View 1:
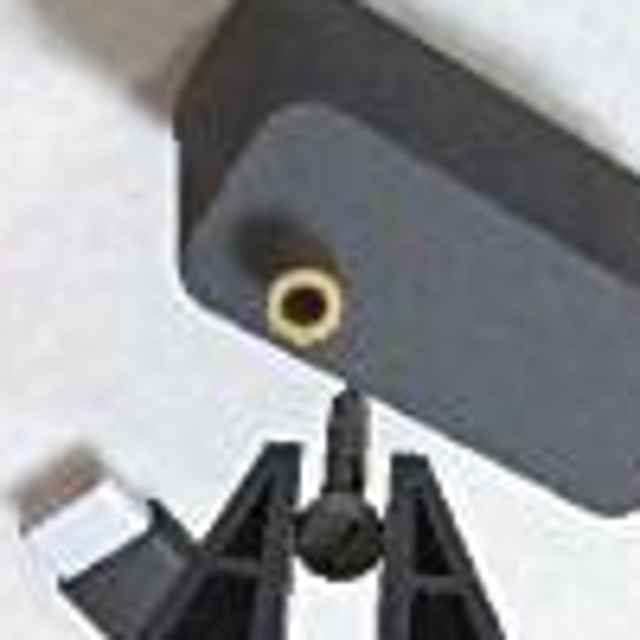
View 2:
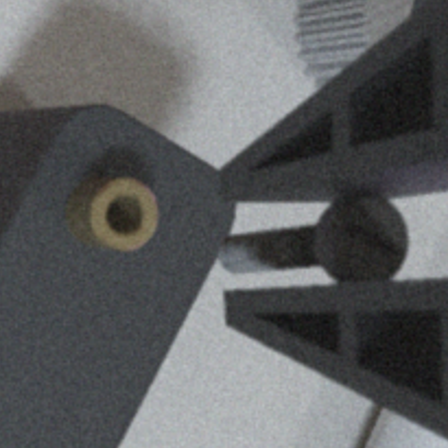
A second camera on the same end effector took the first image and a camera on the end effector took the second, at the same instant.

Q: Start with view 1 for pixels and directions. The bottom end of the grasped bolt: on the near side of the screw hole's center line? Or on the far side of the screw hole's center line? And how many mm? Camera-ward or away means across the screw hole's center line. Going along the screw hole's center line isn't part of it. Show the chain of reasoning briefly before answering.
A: View 1: tip at (351, 406), screw hole at (304, 306)
View 2: tip at (234, 254), screw hole at (125, 215)
Let g be the gap along the axis, d the offset away from view 1's camera, and s the offset to the right in view 1
s ≈ 3.1 mm
In view 1 it looks 9.4 mm out along the axis: 0.46 g + 0.89 d - 0.01 s = 9.4
In view 2 it looks 11.0 mm out along the axis: 0.4 g - 0.87 d + 0.28 s = 11.0
Solving: g = 22.8 mm, d = -1.2 mm
So: Near side, 1.2 mm
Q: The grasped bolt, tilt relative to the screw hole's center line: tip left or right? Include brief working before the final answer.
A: Tip at (351, 406)
20 mm back along its center line: (340, 524)
If it were straight, that would be at (370, 527)
The difference has a component of 28.8 px left
At about 11.93 px/mm, that's 28.8 / 11.93 = 2.4 mm
Its back end leans asin(2.4 / 20) = 7° that way, so its tip points right
So: Right
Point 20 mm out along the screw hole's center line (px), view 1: (317, 407)
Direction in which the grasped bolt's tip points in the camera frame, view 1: [0.06, -0.62, 0.79]
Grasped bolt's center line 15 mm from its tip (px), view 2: (316, 245)
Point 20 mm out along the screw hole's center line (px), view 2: (205, 224)
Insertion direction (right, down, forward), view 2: [-0.26, -0.10, 0.96]
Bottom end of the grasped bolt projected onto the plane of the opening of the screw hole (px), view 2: (140, 239)
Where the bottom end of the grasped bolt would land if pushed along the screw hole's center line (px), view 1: (332, 291)
